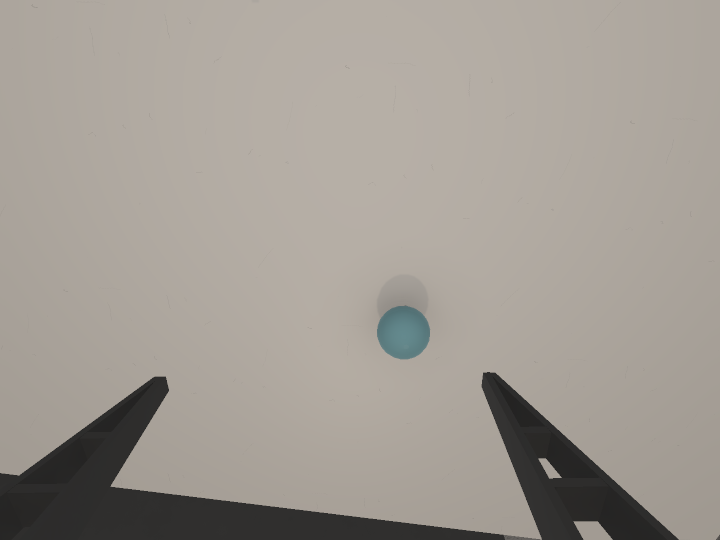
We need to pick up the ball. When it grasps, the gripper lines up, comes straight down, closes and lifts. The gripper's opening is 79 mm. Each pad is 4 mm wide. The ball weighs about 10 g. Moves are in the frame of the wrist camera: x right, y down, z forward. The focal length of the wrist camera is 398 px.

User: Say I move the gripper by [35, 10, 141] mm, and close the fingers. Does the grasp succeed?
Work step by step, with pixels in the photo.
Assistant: Open fingertips: [337, 333] and [467, 331]
Their height above the table: 15 mm
Way in: clear.
The fingers overlap it by 17 mm from their tips.
Width at the pads: 31 mm
Once gripped, the pads press on it head-on.
Weight: about 10 g
Center of mass: [403, 332], 1 mm horizontally from the middle of where it's gripped
The pads can hold that.
Answer: Yes.
